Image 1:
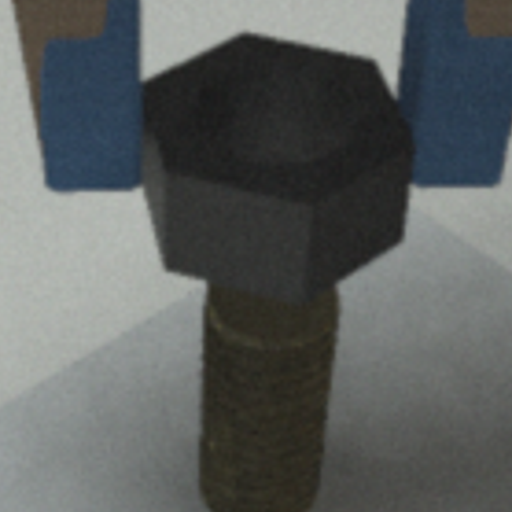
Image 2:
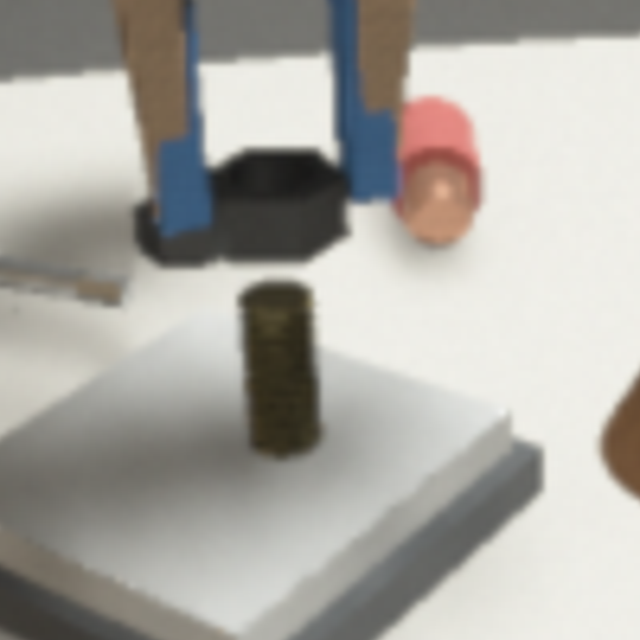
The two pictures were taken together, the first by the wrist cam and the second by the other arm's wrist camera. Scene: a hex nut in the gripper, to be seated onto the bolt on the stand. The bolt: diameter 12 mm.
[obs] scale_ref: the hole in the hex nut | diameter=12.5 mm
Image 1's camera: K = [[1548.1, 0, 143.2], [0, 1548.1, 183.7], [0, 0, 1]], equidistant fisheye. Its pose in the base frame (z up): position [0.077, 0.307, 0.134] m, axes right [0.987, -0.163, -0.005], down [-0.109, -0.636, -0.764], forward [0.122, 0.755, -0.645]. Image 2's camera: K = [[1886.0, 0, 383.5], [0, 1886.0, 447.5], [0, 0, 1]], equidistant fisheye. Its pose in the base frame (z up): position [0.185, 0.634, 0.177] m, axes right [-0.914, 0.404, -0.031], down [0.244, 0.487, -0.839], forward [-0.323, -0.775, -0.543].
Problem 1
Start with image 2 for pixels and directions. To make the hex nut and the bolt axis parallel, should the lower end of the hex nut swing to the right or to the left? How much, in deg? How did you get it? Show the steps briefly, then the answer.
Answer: Lower end at [276, 236]
10 mm back along its center line: [272, 175]
If it were straight, that would be at [272, 175]
The difference has a component of 0.0 px to the left
At about 6.87 px/mm, that's 0.0 / 6.87 = 0.0 mm
Its upper end leans asin(0.0 / 10) = 0° that way
So: 0°
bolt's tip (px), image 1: [272, 294]
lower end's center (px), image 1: [269, 213]
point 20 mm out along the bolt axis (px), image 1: [285, 106]
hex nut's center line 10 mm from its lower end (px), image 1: [275, 114]
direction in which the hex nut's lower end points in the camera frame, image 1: [0.00, 0.76, 0.64]
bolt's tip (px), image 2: [275, 294]
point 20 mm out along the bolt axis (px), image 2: [267, 173]
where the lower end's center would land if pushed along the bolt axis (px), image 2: [280, 292]
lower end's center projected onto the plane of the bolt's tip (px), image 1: [263, 297]
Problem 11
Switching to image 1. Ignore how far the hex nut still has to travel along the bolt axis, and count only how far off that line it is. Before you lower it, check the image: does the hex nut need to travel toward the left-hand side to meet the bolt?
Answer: No
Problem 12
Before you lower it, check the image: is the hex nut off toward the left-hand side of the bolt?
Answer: Yes
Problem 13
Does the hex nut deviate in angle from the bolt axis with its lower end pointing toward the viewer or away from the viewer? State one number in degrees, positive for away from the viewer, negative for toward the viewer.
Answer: 0
